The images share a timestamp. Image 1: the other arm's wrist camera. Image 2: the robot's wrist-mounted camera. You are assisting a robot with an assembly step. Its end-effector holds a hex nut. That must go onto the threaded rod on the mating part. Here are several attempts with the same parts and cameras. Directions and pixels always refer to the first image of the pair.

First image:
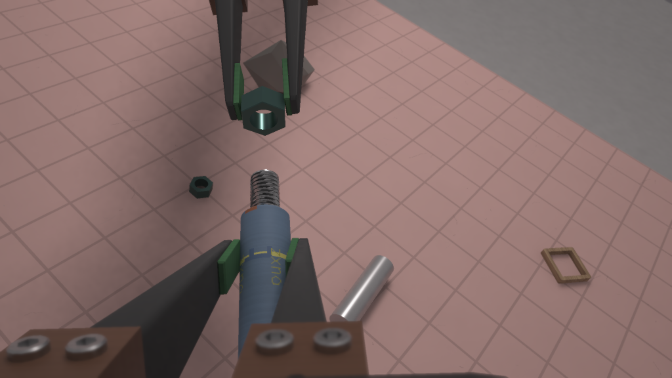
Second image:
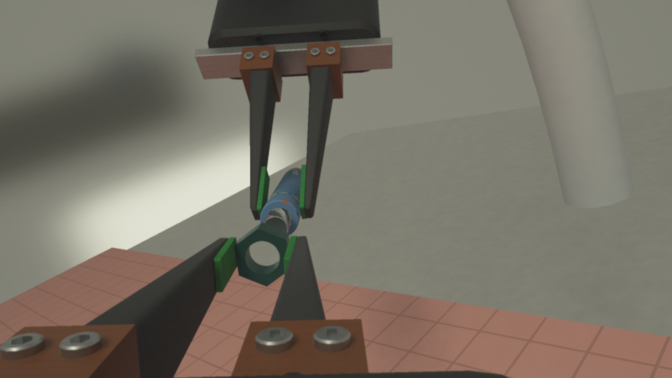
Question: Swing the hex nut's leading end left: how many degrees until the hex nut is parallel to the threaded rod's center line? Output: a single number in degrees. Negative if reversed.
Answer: 0

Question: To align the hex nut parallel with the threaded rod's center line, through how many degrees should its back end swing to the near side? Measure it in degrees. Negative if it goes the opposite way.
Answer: 0

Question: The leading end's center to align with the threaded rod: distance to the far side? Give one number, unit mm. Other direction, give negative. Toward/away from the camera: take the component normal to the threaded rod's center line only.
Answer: 0.0

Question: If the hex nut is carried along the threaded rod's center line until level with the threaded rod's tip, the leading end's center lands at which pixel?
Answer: (264, 177)

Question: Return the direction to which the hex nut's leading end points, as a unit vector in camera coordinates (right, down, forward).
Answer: [0.09, 0.80, -0.59]

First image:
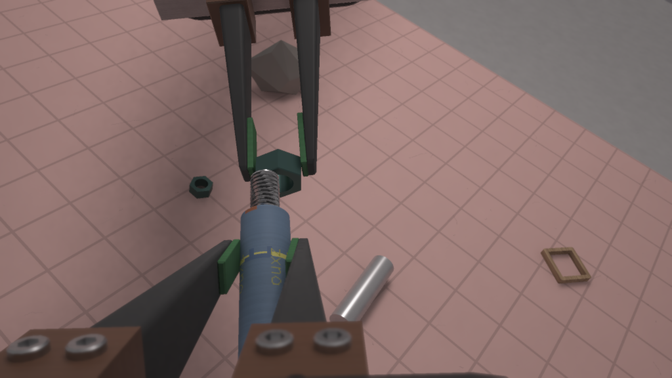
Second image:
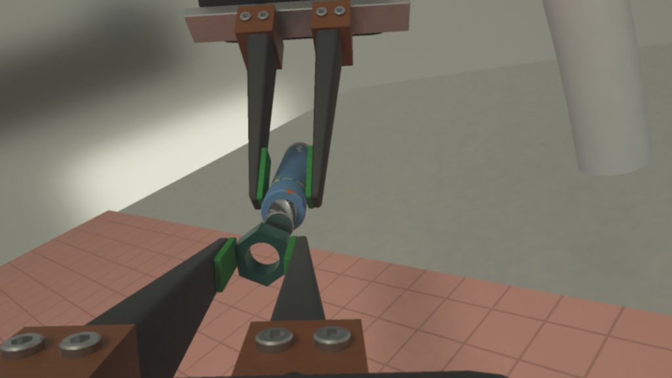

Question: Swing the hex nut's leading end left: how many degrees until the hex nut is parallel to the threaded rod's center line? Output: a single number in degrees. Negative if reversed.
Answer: -2

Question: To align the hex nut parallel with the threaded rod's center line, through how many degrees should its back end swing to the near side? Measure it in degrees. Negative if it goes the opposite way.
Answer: 0

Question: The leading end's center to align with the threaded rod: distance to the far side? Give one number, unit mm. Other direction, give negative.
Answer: -6.2

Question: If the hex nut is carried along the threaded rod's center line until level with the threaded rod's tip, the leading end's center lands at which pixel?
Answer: (278, 188)

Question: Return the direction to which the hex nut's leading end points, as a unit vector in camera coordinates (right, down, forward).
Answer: [0.06, 0.81, -0.59]

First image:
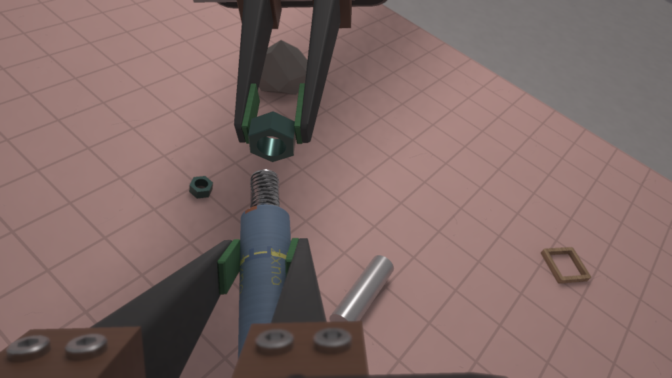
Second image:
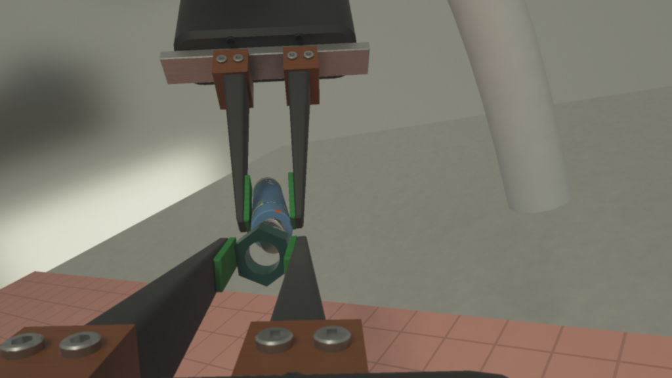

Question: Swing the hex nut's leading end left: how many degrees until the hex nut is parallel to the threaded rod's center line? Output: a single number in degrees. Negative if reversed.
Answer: -8

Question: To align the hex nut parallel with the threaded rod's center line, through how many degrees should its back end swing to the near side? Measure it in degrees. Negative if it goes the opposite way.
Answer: 0

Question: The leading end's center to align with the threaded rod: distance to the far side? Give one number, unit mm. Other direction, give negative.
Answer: 0.8

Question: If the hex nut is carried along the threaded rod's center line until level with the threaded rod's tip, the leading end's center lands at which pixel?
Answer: (272, 176)

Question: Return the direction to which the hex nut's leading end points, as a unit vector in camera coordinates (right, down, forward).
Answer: [-0.05, 0.80, -0.60]
